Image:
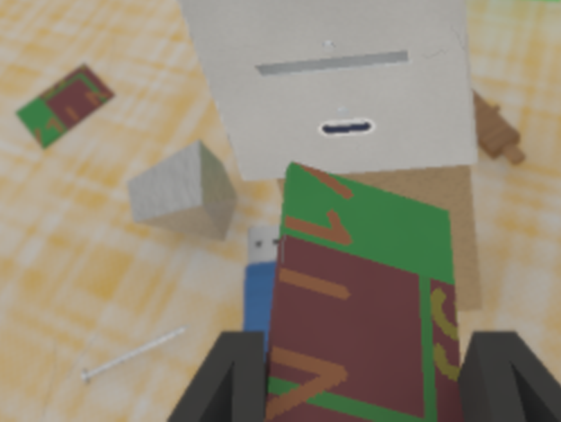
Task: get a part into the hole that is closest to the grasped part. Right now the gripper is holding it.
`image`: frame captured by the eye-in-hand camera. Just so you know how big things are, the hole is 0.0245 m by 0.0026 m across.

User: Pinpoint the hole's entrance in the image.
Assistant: [332, 64]
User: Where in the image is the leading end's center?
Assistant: [368, 188]
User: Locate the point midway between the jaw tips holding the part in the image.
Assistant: [362, 367]
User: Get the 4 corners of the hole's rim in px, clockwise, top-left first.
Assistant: [257, 66], [407, 51], [409, 62], [260, 77]
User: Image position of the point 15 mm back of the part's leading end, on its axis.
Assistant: [366, 299]
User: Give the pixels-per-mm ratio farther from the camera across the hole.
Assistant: 4.2
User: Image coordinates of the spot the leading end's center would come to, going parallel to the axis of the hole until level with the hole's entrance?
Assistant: [361, 70]
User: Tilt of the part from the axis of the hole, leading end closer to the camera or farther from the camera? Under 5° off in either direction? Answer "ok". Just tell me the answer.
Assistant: ok
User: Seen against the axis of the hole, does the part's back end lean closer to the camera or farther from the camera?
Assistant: Farther
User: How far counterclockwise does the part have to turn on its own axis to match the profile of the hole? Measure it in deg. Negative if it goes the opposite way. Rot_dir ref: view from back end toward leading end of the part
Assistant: 31.7
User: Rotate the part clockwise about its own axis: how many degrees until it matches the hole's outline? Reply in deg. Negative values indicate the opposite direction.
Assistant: -31.7
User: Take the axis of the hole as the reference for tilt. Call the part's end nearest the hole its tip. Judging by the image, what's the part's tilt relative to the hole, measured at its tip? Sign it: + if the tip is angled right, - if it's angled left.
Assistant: 3.7°
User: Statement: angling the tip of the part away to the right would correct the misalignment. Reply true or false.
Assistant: false
